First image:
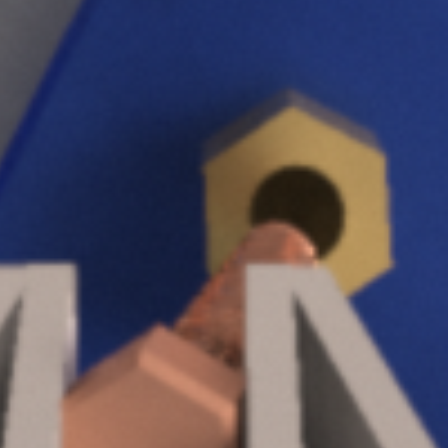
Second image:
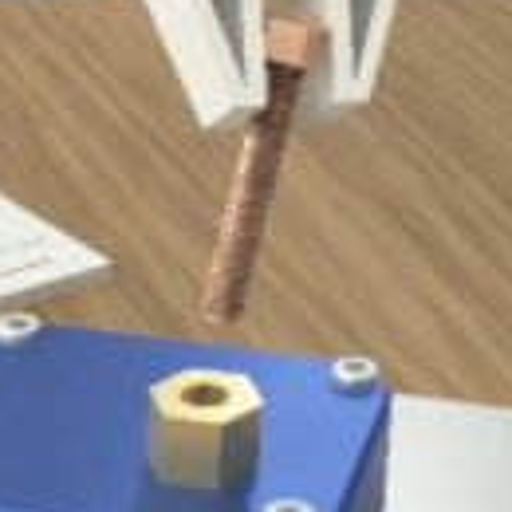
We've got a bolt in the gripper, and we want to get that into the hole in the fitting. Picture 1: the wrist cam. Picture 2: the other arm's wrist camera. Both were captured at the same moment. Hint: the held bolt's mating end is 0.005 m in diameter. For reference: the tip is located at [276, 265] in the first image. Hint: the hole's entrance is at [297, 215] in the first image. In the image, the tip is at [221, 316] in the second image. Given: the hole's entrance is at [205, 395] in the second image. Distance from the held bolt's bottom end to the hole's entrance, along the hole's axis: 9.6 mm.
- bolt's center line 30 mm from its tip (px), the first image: [177, 415]
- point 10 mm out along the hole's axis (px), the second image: [209, 317]
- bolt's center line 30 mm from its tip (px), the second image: [281, 76]
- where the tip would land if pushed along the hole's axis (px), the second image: [218, 390]
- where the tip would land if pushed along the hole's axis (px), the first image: [271, 231]
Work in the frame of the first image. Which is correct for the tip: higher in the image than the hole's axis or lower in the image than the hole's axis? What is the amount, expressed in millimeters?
lower, 1.0 mm
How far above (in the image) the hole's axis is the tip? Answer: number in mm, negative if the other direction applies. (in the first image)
-1.0
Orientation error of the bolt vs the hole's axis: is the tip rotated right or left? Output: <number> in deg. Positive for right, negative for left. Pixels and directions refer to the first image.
11
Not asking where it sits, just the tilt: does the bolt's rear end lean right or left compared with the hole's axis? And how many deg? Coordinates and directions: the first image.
left, 11°
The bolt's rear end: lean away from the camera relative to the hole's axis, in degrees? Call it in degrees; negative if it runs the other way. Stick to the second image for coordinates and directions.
3
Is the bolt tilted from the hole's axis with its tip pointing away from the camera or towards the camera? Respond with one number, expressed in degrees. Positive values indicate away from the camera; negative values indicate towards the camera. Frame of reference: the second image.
-3
